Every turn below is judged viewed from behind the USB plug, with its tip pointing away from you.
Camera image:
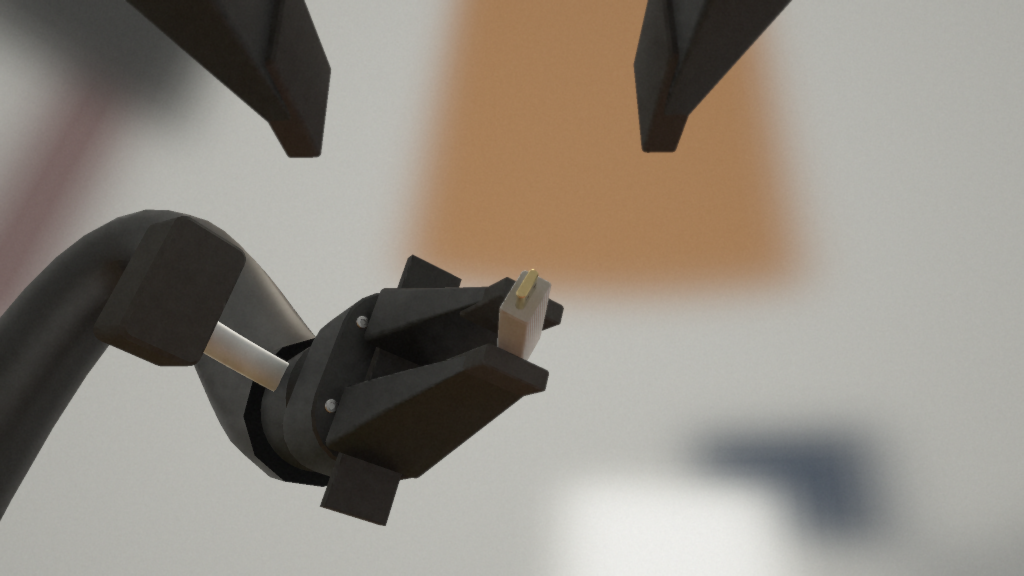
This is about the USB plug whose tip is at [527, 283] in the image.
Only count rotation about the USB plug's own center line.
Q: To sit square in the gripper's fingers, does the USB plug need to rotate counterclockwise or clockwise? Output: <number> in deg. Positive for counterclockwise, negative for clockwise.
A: -15.1
